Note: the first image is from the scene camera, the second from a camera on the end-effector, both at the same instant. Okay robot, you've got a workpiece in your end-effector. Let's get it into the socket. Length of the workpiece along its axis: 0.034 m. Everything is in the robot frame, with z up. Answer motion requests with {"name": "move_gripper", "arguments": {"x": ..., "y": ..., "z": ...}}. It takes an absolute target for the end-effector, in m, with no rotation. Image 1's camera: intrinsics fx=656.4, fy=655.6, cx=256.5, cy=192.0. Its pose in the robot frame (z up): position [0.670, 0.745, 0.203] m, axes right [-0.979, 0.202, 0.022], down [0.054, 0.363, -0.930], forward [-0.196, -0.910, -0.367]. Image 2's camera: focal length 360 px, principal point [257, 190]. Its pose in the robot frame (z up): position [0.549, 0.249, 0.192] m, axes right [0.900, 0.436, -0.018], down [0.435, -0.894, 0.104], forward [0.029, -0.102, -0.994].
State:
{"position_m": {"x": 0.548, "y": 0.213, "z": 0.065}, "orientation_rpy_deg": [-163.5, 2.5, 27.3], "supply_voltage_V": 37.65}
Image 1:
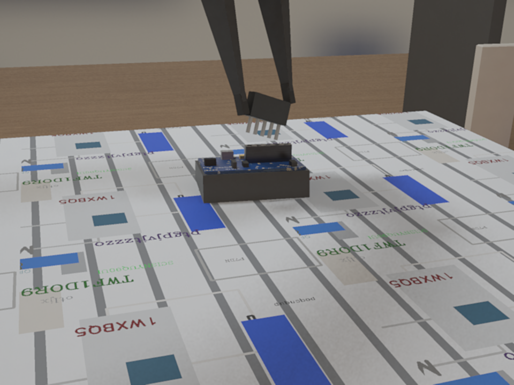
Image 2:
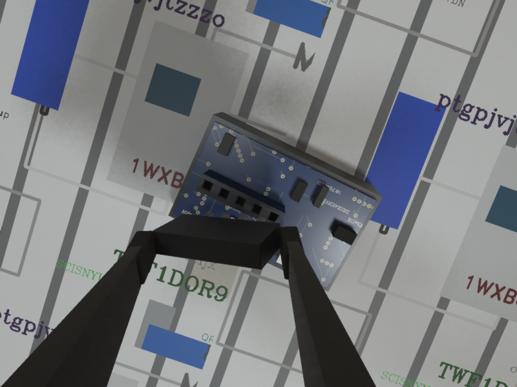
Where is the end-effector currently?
{"x": 0.548, "y": 0.213, "z": 0.065}
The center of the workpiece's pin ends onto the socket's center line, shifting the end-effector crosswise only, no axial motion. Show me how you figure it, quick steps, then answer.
Now at {"x": 0.548, "y": 0.213, "z": 0.065}
Move by {"x": -0.005, "y": 0.004, "z": 0.000}
x: 0.548 - 0.005 = 0.543
y: 0.213 + 0.004 = 0.217
z: 0.065 + 0.000 = 0.065
Answer: {"name": "move_gripper", "arguments": {"x": 0.543, "y": 0.217, "z": 0.065}}
